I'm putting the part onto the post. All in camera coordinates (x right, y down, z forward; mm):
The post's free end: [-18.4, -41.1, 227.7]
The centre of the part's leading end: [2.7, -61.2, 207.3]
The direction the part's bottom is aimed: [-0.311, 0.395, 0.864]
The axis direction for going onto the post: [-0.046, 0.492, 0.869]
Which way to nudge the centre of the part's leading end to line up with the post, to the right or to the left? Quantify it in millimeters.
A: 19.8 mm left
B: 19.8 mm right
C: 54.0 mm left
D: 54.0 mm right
A

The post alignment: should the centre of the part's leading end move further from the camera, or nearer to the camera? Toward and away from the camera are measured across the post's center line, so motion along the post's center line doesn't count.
nearer

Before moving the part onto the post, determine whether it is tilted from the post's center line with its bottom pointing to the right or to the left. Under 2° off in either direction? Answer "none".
left

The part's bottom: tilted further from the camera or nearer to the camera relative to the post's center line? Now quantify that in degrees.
5° further
